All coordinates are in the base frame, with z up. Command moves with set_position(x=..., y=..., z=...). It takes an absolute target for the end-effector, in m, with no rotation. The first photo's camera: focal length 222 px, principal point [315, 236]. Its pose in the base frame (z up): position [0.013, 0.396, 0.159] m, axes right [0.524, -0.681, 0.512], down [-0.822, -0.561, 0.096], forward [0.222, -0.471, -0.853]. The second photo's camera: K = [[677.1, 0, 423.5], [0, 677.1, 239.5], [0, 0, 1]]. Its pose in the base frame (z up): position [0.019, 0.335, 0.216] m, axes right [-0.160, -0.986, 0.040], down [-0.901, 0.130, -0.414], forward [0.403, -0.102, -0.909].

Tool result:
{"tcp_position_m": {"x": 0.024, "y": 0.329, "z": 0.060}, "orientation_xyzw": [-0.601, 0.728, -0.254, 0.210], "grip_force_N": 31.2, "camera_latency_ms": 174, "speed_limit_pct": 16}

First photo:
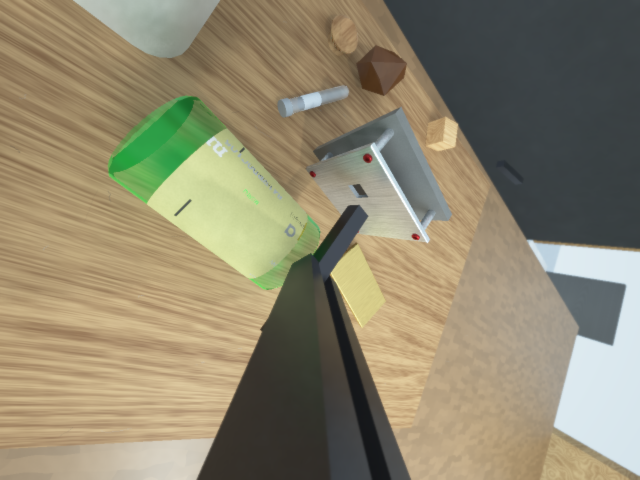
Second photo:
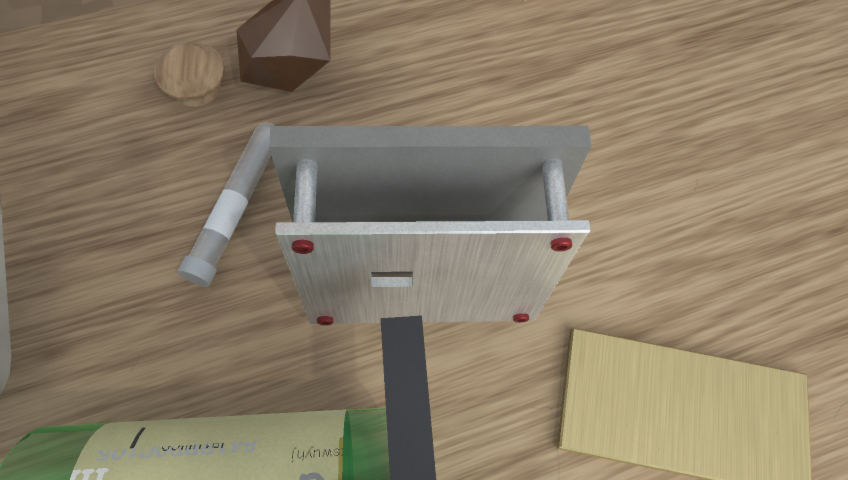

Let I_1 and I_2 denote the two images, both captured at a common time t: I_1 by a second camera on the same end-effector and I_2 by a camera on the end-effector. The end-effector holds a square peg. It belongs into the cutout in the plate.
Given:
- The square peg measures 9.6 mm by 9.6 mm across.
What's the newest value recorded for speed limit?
16%

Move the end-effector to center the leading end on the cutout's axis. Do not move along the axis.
set_position(x=0.024, y=0.331, z=0.049)

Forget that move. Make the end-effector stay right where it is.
set_position(x=0.024, y=0.329, z=0.060)
